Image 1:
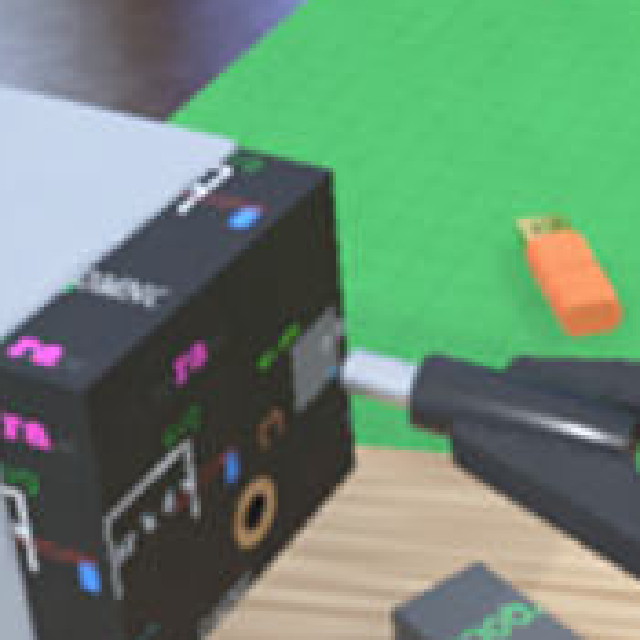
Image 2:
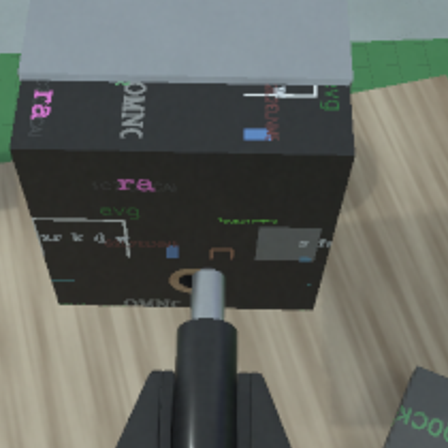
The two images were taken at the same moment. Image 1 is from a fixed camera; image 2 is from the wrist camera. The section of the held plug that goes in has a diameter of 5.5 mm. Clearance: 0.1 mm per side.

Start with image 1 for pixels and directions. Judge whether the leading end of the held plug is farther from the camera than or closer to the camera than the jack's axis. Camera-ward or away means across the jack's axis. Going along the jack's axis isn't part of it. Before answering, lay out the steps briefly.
Image 1: leading end at [347, 369], jack at [255, 512]
Image 2: leading end at [208, 274], jack at [192, 280]
Let g be the gap along the axis, d the offset away from image 1's camera, and s the offset downward in image 1
s ≈ -20.9 mm
In image 1 it looks 5.4 mm out along the axis: 0.89 g + 0.46 d + 0.02 s = 5.4
In image 2 it looks 2.6 mm across the axis (right is positive): 0.76 d - 0.65 s = 2.6
Solving: g = 14.0 mm, d = -14.5 mm
So: closer
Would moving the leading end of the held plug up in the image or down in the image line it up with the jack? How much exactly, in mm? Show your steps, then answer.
Leading end at [347, 369], jack at [255, 512]
Gap along the axis ≈ 14.1 mm
Pushed straight in, it lands at [250, 342]
Its miss has a component of 161.7 px up in the image
Scale that way ≈ 7.74 px/mm
Offset = 161.7 / 7.74 = 20.9 mm
So: 20.9 mm down
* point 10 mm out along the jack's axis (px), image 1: [320, 532]
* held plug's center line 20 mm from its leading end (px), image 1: [492, 408]
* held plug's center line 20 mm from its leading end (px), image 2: [205, 384]
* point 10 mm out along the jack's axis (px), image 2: [191, 324]
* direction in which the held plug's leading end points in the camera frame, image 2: [0.03, -0.90, 0.43]
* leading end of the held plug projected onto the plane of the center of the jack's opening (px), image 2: [210, 204]
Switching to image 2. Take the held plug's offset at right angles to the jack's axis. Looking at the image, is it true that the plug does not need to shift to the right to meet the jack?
Yes
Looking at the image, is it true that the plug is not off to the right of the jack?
No
